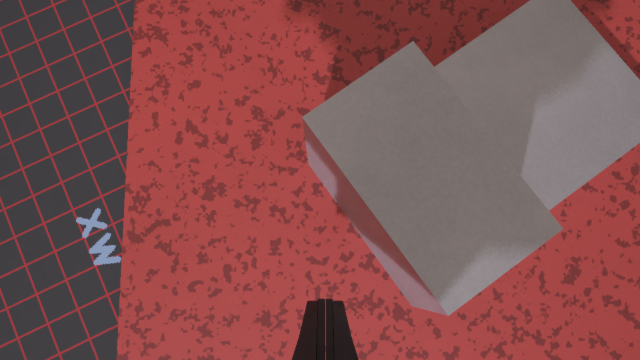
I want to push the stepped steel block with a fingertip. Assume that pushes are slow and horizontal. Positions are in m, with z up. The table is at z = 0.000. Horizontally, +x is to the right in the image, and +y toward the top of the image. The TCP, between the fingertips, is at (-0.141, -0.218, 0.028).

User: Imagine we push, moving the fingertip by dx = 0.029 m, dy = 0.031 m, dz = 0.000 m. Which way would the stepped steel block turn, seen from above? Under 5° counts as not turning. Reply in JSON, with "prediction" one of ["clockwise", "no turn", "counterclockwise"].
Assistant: {"prediction": "no turn"}
